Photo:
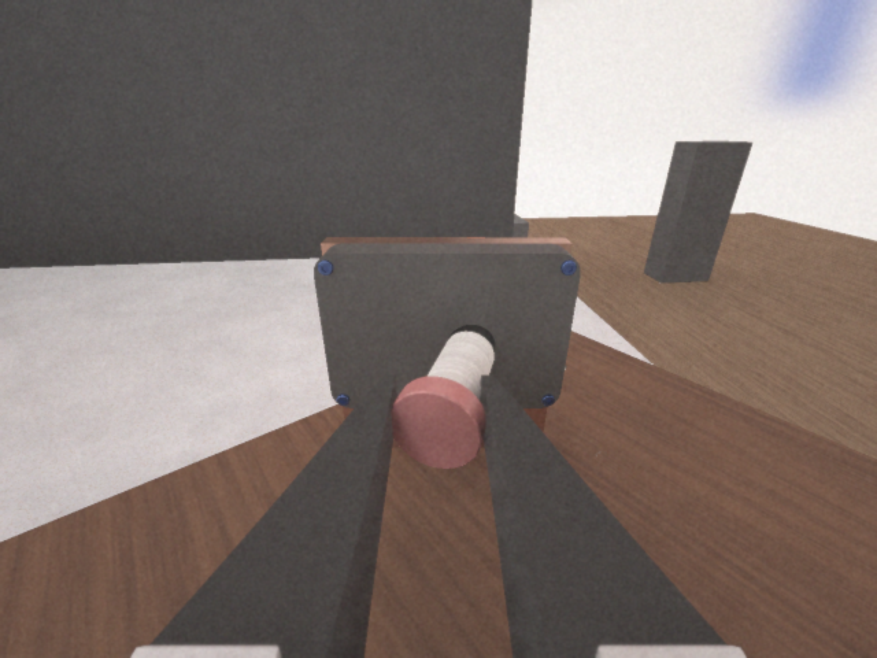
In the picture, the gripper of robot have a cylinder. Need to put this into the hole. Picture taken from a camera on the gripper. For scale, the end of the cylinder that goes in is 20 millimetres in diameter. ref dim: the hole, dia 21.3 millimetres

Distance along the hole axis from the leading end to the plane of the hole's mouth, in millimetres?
14.3 mm

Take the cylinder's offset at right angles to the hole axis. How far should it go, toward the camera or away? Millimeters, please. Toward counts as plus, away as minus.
-4.9 mm

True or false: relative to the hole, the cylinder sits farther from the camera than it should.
False

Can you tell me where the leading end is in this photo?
[469, 353]

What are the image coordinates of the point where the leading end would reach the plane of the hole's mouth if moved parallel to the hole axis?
[467, 337]

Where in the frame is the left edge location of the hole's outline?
[446, 349]

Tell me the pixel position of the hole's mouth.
[470, 346]

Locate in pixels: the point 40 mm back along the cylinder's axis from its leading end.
[440, 416]

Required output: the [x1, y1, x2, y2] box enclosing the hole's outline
[446, 324, 495, 367]

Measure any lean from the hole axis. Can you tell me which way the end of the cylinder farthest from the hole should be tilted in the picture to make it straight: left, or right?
Right

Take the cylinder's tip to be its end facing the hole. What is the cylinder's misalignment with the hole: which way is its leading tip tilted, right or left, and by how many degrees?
Right, 16.6 degrees

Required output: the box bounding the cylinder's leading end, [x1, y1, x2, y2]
[445, 331, 494, 375]

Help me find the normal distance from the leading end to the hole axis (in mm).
5.0 mm
